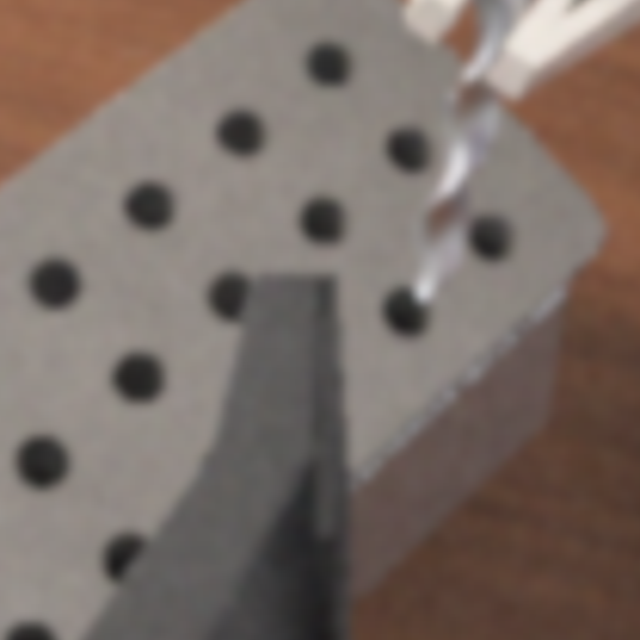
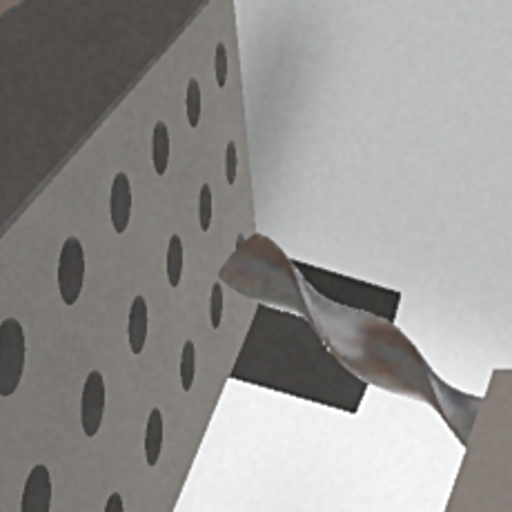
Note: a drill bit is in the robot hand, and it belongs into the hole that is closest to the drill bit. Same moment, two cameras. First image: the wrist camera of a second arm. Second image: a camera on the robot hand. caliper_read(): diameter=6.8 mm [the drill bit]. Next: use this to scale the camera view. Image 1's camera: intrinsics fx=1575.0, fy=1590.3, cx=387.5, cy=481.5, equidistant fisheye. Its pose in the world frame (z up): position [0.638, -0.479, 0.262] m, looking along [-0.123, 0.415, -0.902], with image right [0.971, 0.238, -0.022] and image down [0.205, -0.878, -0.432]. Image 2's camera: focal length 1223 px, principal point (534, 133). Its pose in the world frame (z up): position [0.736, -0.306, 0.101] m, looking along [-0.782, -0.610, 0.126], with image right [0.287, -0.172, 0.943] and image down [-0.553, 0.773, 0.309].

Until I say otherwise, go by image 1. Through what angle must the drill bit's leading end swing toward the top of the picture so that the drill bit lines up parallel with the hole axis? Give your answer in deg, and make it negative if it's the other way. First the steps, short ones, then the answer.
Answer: Leading end at (427, 286)
30 mm back along its center line: (480, 83)
If it were straight, that would be at (492, 201)
The difference has a component of 136.2 px toward the top of the picture
At about 8.05 px/mm, that's 136.2 / 8.05 = 16.9 mm
Its rear end leans asin(16.9 / 30) = 34° that way, so its leading end points toward the bottom of the picture
Answer: 34
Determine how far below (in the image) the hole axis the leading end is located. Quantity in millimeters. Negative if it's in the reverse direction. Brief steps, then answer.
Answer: Leading end at (427, 286), hole at (408, 312)
Gap along the axis ≈ 17.7 mm
Pushed straight in, it lands at (397, 326)
Its miss has a component of 15.5 px toward the bottom of the picture
Scale that way ≈ 6.92 px/mm
Offset = 15.5 / 6.92 = 2.2 mm
Answer: 2.2
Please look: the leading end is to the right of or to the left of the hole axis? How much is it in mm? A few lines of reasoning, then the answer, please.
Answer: Leading end at (427, 286), hole at (408, 312)
Gap along the axis ≈ 17.7 mm
Pushed straight in, it lands at (397, 326)
Its miss has a component of 10.9 px to the left
Scale that way ≈ 7.04 px/mm
Offset = 10.9 / 7.04 = 1.5 mm
Answer: 1.5 mm left
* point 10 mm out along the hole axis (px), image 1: (425, 289)
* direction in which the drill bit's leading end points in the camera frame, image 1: [-0.19, 0.71, 0.67]
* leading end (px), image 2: (238, 254)
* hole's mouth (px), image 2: (71, 270)
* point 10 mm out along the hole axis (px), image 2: (162, 270)
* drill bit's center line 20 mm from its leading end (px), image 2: (382, 355)
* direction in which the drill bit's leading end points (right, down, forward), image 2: [-0.83, -0.52, 0.22]
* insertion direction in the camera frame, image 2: [-1.00, 0.00, 0.00]
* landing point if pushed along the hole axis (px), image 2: (79, 254)
